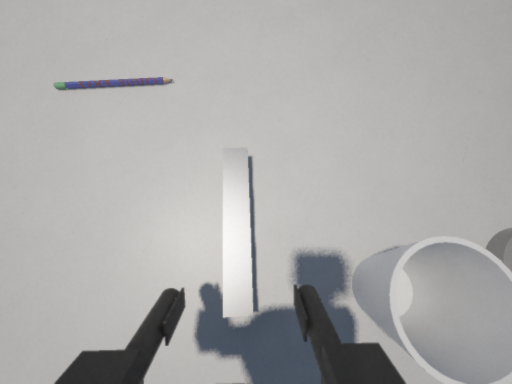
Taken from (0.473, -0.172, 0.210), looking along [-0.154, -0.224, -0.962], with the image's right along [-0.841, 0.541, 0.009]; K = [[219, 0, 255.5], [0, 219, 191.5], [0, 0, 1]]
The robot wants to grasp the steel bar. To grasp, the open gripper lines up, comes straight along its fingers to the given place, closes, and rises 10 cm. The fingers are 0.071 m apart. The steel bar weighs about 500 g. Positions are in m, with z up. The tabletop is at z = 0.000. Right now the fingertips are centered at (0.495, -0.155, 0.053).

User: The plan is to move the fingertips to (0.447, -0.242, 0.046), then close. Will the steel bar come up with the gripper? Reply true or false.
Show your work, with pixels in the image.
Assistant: Open fingertips: (190, 161) and (277, 160)
Their height above the table: 0.046 m
Way in: clear.
Between the pads: nothing. They close 0.027 m short of it.
Answer: false

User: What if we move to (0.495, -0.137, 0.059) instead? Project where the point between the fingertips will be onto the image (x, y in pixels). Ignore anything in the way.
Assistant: (254, 324)

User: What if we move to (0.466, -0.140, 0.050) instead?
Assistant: (287, 289)

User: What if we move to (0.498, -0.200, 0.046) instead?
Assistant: (203, 239)

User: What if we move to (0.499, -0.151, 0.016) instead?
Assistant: (240, 294)

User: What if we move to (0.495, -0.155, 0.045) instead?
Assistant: (240, 292)

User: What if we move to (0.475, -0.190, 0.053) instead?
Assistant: (237, 233)

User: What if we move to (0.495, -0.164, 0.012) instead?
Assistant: (236, 276)
